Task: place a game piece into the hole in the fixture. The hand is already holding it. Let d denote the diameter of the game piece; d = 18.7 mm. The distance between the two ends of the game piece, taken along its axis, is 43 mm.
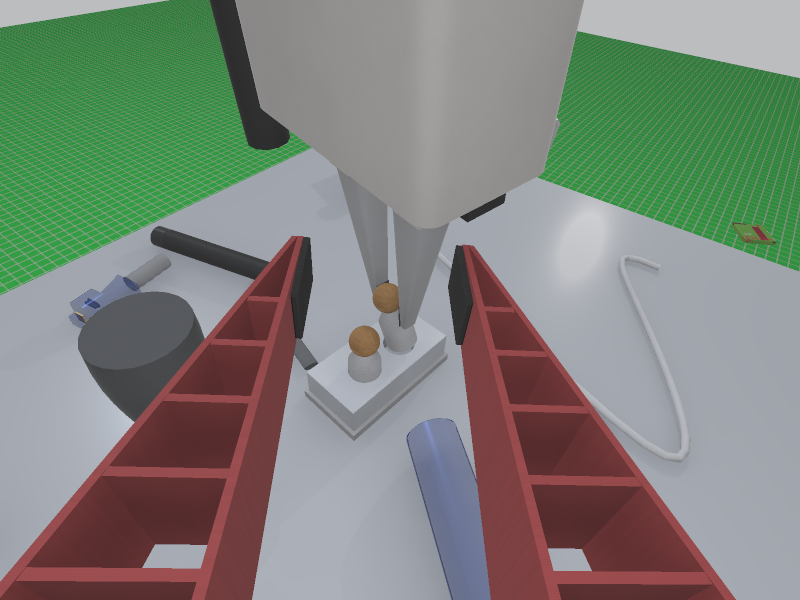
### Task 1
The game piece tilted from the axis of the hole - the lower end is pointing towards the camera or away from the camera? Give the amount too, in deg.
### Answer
towards, 1°

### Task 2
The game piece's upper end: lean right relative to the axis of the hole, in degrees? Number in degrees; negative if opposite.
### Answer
-16

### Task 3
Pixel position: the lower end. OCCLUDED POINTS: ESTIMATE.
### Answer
(402, 340)

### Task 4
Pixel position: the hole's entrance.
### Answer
(398, 342)

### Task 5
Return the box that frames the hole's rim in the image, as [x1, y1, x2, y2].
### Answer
[383, 330, 414, 354]

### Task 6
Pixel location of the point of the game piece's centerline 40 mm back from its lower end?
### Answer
(385, 291)

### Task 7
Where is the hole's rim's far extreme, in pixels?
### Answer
(399, 330)

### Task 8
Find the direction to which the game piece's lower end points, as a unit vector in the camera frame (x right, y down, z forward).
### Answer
[0.23, 0.73, 0.65]

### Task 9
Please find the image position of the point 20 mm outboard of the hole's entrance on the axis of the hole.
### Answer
(400, 319)

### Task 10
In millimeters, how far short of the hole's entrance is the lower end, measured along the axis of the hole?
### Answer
3 mm

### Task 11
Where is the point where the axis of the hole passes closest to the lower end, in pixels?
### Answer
(399, 339)

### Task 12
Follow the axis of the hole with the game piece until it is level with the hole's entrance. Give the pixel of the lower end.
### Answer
(401, 343)
